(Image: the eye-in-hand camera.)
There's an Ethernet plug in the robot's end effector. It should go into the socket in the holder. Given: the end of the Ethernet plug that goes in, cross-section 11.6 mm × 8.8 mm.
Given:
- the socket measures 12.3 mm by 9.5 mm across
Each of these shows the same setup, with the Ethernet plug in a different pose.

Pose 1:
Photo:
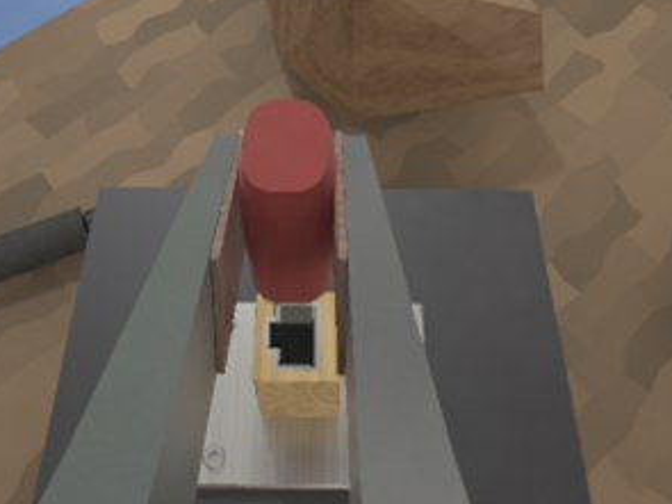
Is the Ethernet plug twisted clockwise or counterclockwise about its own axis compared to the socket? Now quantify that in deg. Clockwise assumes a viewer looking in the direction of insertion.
0 deg

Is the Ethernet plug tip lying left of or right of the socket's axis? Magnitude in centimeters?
0.00 cm

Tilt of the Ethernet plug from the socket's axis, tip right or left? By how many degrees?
0 deg

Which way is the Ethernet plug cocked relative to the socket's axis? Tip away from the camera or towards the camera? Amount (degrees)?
0 deg

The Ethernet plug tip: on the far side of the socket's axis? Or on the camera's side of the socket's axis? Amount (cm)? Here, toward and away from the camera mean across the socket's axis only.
0.00 cm

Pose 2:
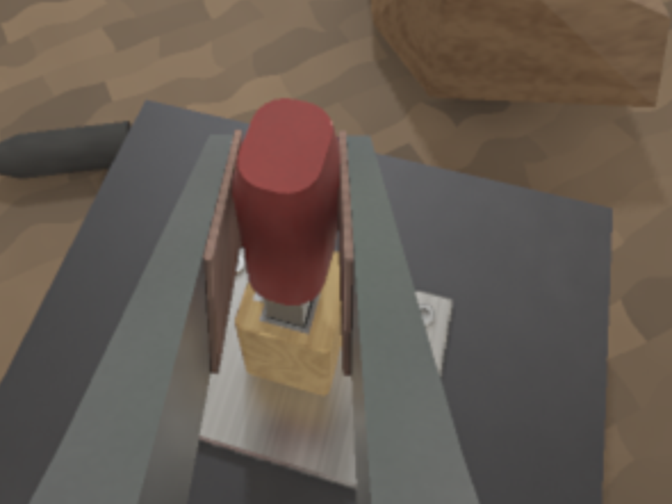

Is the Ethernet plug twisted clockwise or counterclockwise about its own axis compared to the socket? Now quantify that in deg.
0 deg

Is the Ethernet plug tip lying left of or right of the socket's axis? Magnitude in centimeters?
0.02 cm left

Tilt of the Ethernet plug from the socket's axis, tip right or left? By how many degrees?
0 deg

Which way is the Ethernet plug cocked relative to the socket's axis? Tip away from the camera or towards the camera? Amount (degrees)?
0 deg

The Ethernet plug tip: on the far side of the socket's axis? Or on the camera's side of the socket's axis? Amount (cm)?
0.02 cm to the camera's side

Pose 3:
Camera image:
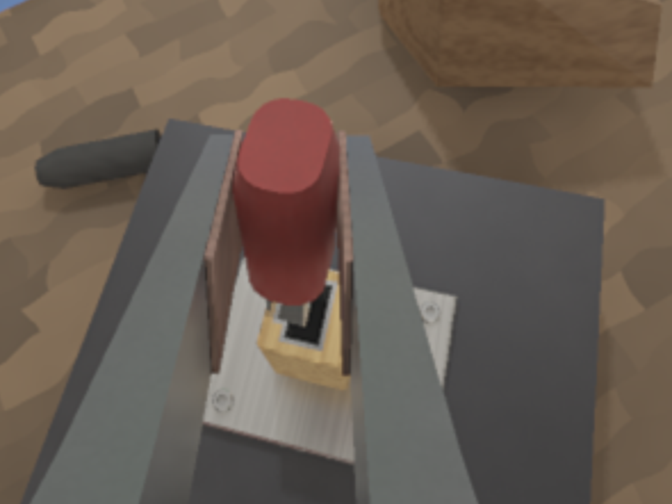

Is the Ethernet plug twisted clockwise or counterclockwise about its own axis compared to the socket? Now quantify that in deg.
0 deg

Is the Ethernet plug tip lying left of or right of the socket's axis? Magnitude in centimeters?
0.06 cm left

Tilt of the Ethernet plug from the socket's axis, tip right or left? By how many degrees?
5 deg left

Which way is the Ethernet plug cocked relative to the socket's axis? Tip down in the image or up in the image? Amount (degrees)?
6 deg down

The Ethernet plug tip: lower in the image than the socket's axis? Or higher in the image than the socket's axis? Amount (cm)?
0.17 cm lower

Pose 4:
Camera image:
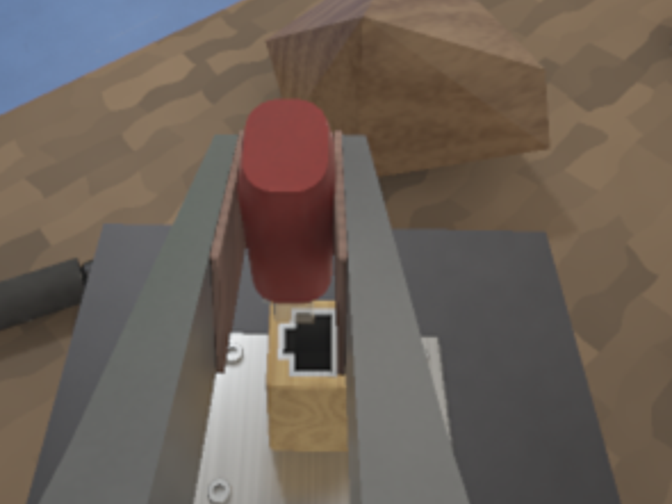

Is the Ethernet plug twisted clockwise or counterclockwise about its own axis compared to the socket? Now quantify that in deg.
0 deg

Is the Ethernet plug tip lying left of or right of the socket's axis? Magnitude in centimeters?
0.37 cm left

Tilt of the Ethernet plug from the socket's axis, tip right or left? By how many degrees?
1 deg right

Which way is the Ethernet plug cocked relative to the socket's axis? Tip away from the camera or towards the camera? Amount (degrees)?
11 deg away

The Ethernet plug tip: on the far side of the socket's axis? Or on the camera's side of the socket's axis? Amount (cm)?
0.03 cm to the far side

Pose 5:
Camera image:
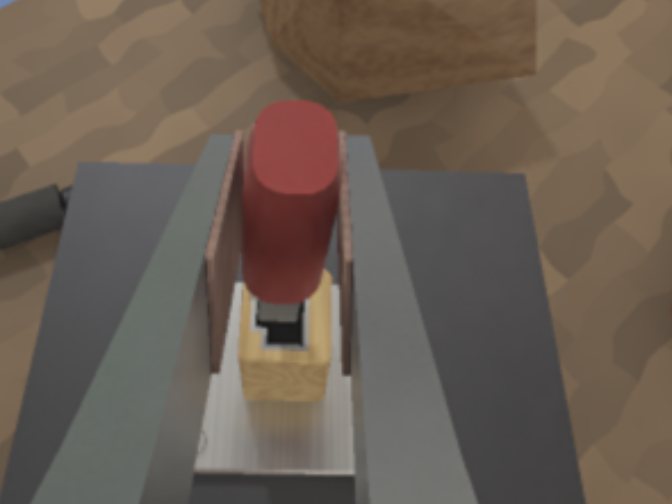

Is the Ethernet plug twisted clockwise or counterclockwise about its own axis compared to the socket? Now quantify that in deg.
0 deg

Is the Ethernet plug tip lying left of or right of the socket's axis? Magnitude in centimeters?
0.14 cm left

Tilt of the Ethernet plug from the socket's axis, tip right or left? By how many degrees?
3 deg left

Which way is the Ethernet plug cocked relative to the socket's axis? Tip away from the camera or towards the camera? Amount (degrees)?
0 deg

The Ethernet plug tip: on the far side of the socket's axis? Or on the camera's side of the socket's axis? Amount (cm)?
0.07 cm to the camera's side

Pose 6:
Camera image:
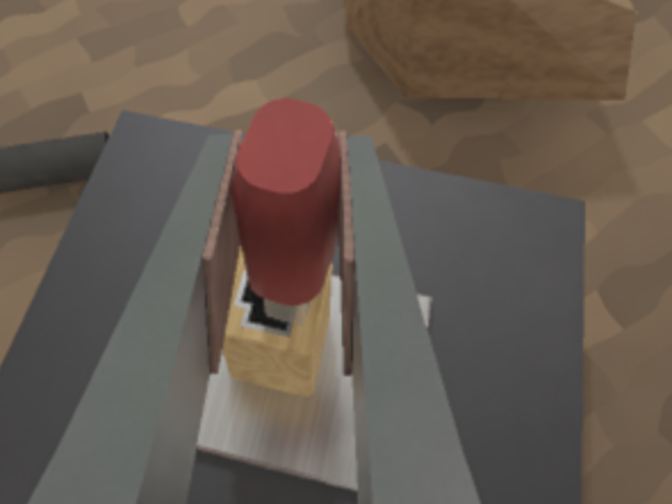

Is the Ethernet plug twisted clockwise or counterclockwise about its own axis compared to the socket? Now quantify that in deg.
5 deg clockwise

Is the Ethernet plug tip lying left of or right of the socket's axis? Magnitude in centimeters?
0.36 cm right

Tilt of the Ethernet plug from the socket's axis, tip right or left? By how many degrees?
0 deg

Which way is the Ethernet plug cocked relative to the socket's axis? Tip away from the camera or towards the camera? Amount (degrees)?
0 deg

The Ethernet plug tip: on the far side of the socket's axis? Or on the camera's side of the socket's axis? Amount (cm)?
0.08 cm to the camera's side

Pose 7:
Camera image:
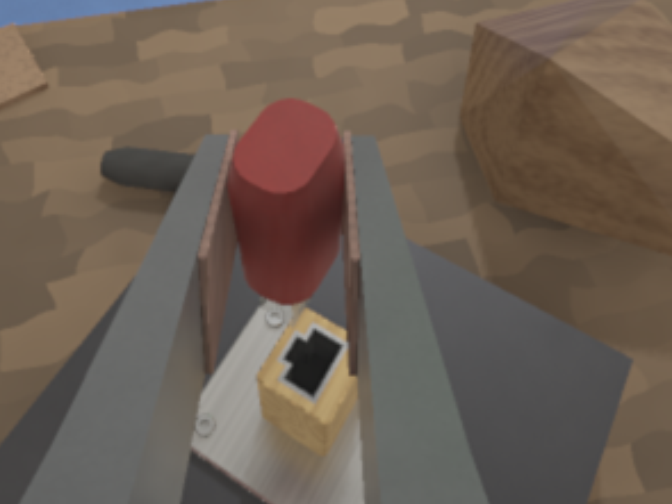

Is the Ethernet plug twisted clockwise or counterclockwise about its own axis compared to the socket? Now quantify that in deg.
0 deg

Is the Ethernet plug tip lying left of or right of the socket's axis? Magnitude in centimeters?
0.38 cm left

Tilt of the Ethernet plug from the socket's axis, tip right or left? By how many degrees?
1 deg right

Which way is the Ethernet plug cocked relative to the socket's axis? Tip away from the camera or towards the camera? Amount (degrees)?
1 deg away

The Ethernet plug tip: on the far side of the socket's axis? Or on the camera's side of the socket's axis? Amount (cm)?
0.25 cm to the far side

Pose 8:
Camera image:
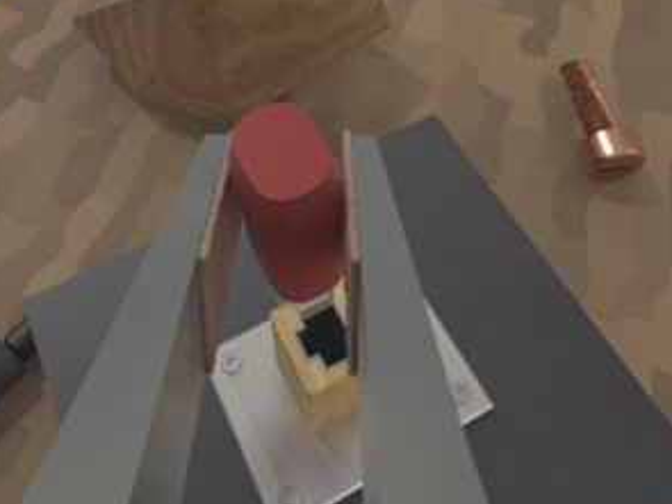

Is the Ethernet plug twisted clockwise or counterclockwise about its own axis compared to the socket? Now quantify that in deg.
1 deg counterclockwise

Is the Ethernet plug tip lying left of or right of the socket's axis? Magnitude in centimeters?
0.49 cm left

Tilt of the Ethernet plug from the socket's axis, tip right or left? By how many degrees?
3 deg right

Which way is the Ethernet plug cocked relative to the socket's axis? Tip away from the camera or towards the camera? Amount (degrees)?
3 deg away

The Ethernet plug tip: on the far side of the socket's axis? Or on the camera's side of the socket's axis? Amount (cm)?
0.20 cm to the far side
